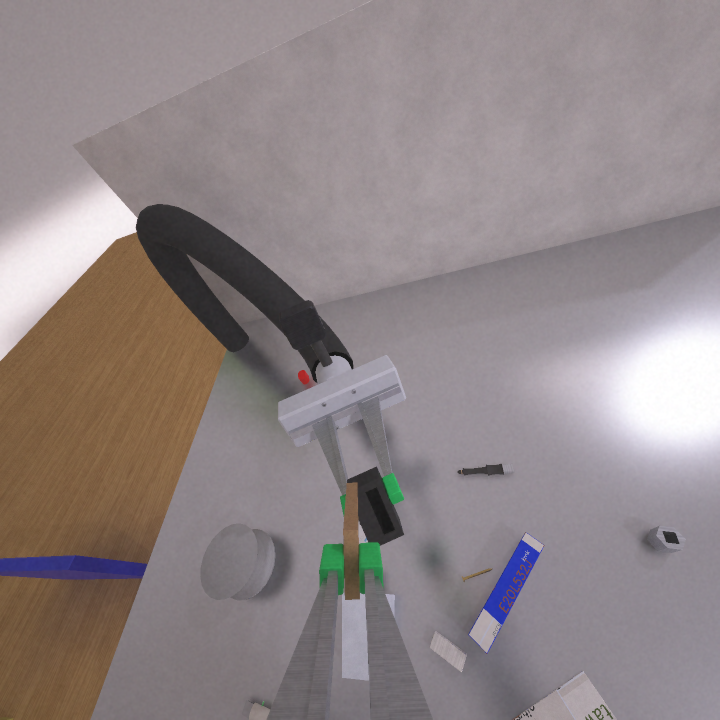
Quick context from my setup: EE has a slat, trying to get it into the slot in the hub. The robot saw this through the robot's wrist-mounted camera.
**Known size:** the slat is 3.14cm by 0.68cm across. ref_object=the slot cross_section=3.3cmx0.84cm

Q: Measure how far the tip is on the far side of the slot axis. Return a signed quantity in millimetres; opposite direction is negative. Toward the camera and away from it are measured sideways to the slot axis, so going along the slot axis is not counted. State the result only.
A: -15
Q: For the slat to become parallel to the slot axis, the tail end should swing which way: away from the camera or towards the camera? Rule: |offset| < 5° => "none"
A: none
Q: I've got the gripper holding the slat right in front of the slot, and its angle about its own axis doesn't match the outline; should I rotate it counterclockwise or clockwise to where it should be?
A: Rotate it 22.2° counterclockwise.
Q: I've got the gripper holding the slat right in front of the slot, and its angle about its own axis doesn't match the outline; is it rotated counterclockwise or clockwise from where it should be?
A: It's rotated 22.2° clockwise from where it should be.
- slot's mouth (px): (380, 511)
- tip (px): (352, 507)
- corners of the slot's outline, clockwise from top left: (365, 492), (376, 488), (394, 530), (384, 535)
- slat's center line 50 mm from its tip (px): (351, 555)
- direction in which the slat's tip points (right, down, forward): [-0.01, 0.02, 1.00]
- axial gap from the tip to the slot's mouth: 23 mm
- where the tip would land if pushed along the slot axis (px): (352, 492)
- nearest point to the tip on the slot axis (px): (383, 528)
